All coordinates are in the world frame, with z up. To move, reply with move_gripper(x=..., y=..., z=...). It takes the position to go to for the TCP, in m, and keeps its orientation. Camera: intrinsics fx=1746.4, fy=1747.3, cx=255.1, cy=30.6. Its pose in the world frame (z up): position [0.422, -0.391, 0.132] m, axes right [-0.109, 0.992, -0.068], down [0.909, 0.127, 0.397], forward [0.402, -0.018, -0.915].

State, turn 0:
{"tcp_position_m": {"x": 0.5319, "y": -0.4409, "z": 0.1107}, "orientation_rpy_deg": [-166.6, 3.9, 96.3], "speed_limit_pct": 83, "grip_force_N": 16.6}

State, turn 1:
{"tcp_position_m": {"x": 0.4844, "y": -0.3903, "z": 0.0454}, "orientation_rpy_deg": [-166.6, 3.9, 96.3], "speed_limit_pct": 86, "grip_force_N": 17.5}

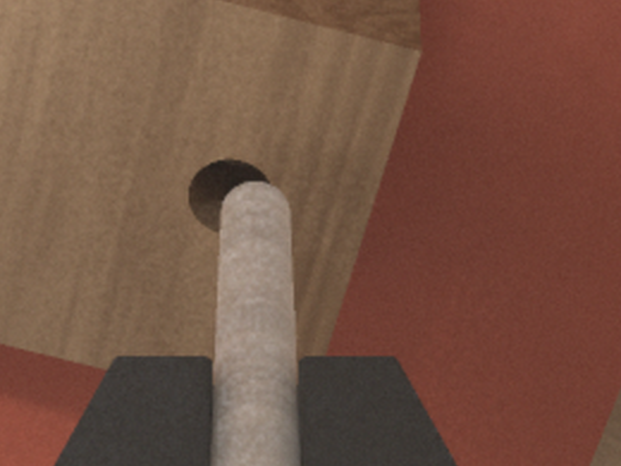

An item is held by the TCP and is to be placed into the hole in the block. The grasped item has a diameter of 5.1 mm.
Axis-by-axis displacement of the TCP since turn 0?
{"x": -0.0475, "y": 0.0506, "z": -0.0653}
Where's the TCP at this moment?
{"x": 0.4844, "y": -0.3903, "z": 0.0454}
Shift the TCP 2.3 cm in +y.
move_gripper(x=0.4844, y=-0.3673, z=0.0454)
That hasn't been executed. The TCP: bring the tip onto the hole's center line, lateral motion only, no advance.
move_gripper(x=0.4901, y=-0.3925, z=0.0454)
